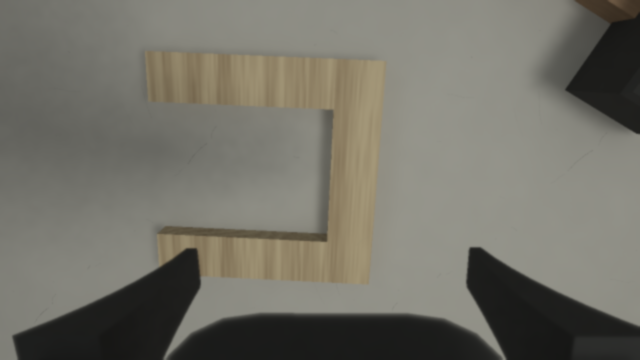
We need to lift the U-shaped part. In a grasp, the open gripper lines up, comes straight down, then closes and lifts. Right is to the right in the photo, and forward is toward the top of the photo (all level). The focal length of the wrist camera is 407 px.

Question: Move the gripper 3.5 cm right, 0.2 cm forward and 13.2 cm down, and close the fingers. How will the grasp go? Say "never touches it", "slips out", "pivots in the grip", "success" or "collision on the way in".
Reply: success

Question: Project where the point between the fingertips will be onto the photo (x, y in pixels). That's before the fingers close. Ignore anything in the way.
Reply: (384, 172)

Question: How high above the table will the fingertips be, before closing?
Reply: 0.8 cm

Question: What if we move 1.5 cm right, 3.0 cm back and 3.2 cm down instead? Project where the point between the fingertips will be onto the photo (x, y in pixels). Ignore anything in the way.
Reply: (365, 295)

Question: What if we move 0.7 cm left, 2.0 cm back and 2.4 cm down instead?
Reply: (314, 283)

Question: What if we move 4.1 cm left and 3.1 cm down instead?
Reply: (234, 231)

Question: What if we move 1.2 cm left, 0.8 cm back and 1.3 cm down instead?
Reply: (300, 268)
